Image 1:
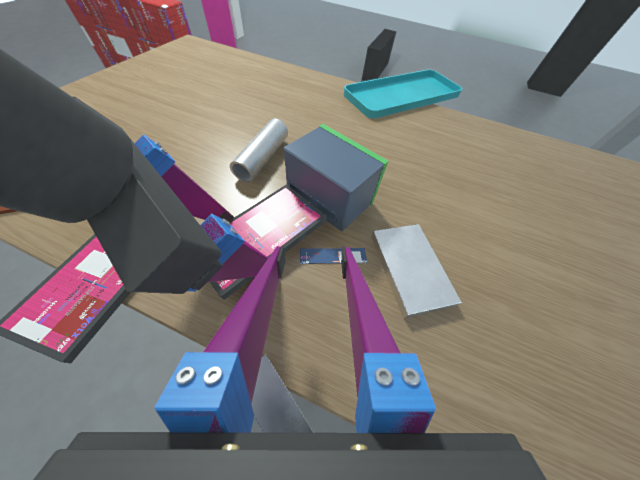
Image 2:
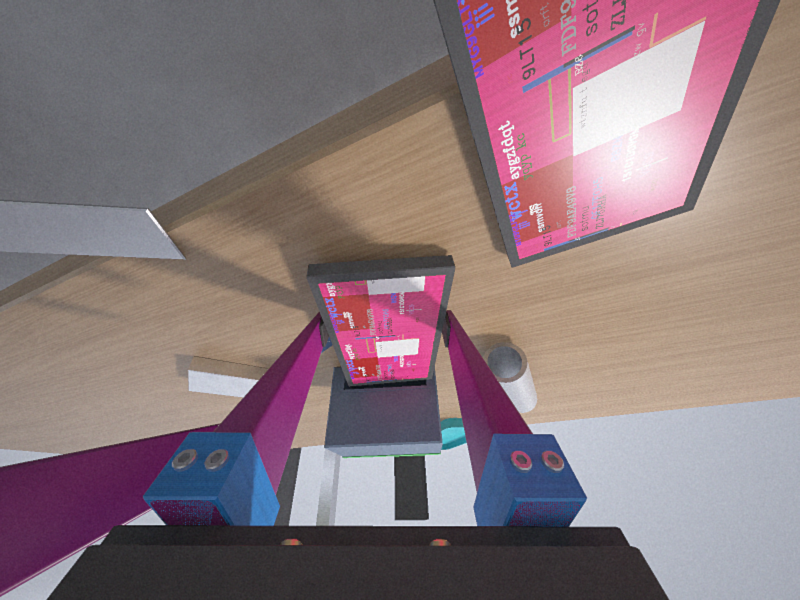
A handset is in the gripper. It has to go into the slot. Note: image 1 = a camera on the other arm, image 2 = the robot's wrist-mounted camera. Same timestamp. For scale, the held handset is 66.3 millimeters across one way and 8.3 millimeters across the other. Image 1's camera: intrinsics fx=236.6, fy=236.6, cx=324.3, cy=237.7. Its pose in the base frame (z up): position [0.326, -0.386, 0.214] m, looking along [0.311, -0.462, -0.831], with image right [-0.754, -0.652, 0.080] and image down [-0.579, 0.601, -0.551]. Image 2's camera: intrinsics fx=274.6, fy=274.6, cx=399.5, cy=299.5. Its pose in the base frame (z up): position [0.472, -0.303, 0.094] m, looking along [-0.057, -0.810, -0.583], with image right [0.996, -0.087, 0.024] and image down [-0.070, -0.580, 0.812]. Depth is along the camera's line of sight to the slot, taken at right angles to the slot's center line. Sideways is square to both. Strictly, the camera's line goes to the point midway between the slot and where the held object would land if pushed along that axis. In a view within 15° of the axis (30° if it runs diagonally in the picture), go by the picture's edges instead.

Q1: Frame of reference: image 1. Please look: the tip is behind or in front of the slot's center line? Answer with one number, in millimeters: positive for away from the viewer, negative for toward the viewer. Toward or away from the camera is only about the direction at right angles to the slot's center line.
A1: 4

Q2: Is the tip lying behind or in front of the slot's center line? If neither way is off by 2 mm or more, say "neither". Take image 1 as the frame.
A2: Behind

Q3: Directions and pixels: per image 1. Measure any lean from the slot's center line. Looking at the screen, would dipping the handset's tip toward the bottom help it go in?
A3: No

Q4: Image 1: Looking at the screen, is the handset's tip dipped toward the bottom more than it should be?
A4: Yes

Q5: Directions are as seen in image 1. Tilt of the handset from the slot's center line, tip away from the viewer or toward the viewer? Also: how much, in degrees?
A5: 5° toward

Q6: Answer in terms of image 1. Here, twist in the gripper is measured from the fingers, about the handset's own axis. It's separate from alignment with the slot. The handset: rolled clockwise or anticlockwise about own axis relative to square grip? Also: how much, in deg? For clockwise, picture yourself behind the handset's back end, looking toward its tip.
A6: 5° anticlockwise

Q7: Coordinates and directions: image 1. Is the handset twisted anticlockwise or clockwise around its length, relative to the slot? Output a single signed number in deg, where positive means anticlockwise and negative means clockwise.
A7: 4

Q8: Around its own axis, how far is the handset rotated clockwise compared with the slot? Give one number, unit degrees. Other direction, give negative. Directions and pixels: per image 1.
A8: -4

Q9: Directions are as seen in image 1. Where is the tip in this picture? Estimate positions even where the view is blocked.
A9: (306, 201)

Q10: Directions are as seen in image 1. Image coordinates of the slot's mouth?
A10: (311, 201)

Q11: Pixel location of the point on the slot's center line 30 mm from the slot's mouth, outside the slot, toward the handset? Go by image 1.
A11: (291, 216)

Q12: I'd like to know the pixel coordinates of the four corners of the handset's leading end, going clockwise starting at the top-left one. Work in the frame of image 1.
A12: (287, 184), (326, 215), (326, 220), (287, 189)

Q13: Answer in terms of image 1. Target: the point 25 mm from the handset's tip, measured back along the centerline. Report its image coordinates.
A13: (288, 213)

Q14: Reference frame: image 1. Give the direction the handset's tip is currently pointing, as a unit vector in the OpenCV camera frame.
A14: [0.72, -0.58, 0.39]

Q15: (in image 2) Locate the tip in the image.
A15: (390, 377)

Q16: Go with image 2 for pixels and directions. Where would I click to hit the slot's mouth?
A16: (384, 381)

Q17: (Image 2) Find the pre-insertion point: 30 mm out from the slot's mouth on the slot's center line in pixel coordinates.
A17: (379, 367)

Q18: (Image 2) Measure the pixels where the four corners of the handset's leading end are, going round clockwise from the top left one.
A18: (349, 377), (429, 370), (431, 378), (349, 385)

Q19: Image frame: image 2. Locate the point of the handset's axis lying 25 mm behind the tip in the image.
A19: (389, 364)

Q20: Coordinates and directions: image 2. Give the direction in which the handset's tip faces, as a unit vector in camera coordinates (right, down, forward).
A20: [0.00, 0.63, 0.78]

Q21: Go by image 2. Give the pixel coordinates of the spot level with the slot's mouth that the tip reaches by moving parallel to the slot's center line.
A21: (390, 379)

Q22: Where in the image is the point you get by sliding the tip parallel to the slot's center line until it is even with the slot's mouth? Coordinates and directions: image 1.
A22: (308, 200)

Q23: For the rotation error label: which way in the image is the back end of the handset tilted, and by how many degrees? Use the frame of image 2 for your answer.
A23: Right, 6°

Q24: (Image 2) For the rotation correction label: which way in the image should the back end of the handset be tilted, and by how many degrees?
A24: Left, 6°
